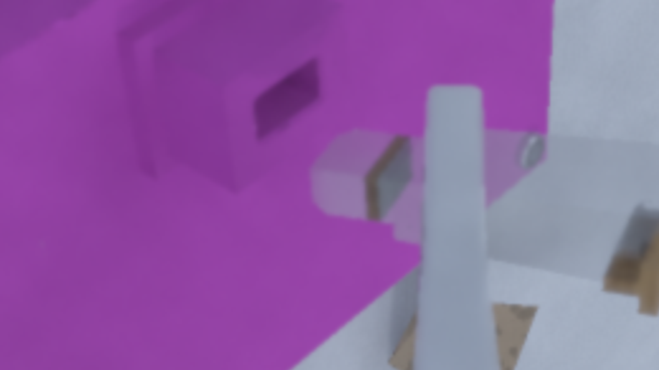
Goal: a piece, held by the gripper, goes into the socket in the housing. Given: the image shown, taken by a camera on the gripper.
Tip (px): [325, 168]
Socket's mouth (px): [290, 100]
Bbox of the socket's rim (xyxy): [255, 56, 323, 144]
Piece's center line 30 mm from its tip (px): [644, 214]
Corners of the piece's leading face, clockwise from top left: [338, 135], [340, 168], [313, 202], [310, 168]
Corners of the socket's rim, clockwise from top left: [255, 101], [320, 56], [323, 99], [260, 144]
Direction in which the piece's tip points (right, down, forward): [-0.90, -0.15, 0.41]
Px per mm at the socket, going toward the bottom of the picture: 10.2
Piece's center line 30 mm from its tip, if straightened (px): [591, 309]
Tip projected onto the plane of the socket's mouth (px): [261, 134]
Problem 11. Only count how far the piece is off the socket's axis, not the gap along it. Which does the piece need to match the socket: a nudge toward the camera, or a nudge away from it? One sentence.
It needs a nudge away from the camera.
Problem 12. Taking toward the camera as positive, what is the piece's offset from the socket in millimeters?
1.8 mm
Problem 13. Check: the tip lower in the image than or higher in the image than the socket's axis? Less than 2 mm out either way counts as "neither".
Lower
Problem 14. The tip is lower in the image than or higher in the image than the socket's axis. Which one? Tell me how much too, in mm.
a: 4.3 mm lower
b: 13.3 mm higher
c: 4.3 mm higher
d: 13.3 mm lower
a
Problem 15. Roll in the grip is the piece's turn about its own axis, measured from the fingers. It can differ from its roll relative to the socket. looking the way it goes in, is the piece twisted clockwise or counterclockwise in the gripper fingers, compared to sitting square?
clockwise
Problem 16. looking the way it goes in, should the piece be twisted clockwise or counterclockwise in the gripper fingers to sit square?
counterclockwise
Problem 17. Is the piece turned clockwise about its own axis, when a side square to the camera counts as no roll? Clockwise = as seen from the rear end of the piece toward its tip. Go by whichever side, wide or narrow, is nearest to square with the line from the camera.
No
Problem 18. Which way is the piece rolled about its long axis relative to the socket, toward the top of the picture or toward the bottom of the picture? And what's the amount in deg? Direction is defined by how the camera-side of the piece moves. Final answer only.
Up, 8°
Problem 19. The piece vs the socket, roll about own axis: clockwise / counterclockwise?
Clockwise
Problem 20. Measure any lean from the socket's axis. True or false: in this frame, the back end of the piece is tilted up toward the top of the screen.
True
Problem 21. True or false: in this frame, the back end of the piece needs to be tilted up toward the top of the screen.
False
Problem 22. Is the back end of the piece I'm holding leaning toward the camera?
No.
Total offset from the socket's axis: 4.6 mm
